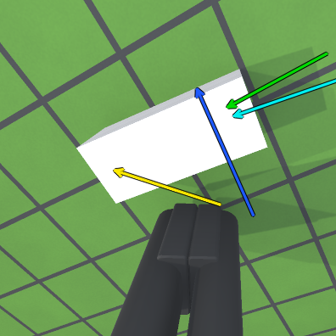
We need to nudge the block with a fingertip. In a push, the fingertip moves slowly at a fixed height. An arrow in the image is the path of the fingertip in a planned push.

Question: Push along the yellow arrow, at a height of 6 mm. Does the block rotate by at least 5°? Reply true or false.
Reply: true
